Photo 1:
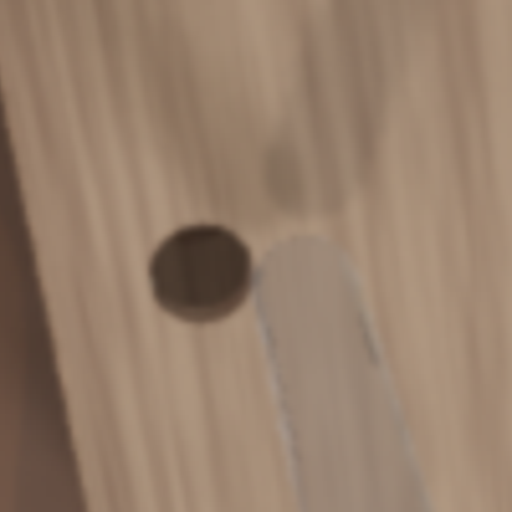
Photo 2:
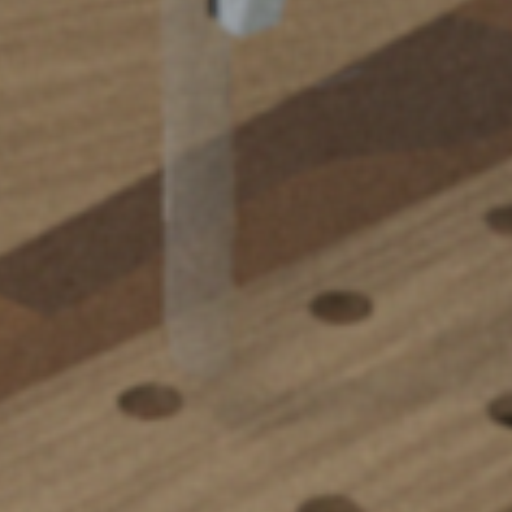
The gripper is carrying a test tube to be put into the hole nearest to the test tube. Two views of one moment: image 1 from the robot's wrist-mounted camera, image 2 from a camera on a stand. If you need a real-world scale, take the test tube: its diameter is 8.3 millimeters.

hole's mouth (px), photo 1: (201, 274)
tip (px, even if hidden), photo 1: (300, 268)
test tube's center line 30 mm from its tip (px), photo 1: (346, 443)
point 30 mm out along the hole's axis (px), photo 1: (228, 433)
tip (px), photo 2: (201, 374)
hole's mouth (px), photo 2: (150, 401)
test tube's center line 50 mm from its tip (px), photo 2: (196, 29)
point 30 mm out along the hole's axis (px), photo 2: (149, 201)
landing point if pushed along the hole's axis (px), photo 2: (201, 420)
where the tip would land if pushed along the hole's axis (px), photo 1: (291, 236)

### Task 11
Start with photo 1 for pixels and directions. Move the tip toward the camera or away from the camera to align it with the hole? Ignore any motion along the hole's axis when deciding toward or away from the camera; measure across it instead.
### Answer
away

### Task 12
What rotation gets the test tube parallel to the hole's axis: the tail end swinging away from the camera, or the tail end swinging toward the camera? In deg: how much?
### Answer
toward, 1°
